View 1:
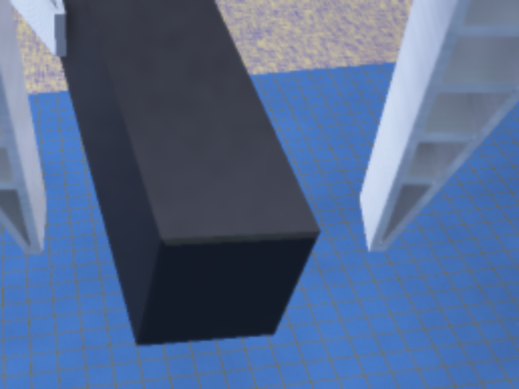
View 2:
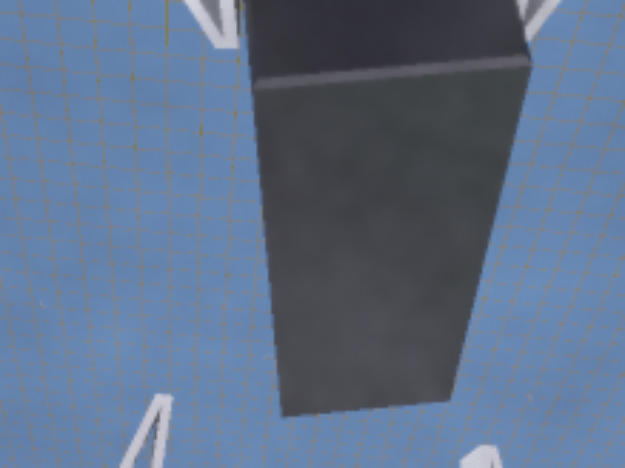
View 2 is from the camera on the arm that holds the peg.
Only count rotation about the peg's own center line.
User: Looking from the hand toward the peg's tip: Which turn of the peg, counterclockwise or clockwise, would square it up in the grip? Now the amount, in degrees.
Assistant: 5.4° clockwise
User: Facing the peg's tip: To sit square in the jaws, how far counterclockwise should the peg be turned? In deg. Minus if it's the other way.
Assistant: 5.4
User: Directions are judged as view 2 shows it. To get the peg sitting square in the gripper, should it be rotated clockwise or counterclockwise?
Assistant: clockwise
